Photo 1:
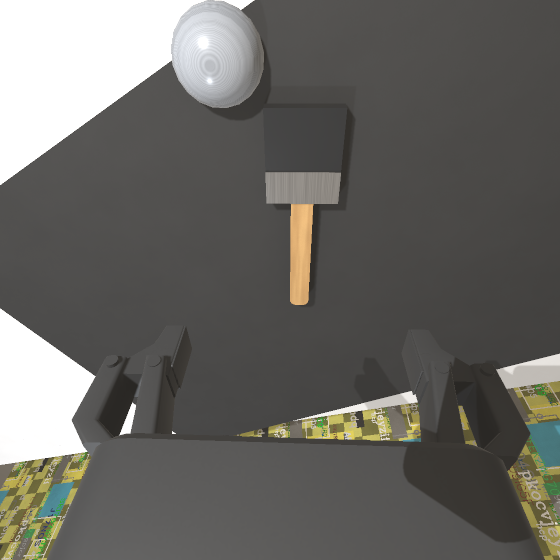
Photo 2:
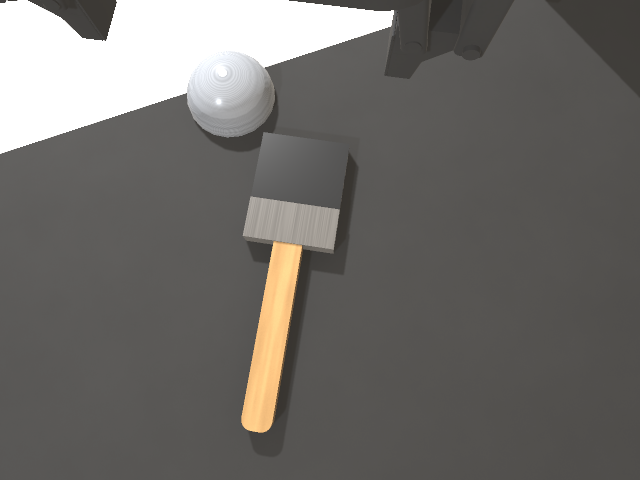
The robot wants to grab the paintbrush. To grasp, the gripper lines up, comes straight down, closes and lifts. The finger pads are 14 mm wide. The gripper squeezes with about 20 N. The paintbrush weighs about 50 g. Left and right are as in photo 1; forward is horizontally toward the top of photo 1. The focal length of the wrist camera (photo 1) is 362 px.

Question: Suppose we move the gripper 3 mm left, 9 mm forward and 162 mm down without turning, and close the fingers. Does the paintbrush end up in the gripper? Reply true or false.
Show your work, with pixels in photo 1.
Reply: Open fingertips: [235, 161] and [353, 161]
Their height above the table: 16 mm
Way in: clear.
Between the pads: nothing. They close 4 mm short of it.
Answer: false

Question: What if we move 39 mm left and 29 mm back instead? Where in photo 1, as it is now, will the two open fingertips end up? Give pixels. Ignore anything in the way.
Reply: [115, 377] and [302, 381]

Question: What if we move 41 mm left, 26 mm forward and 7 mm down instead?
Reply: [76, 272] and [304, 275]
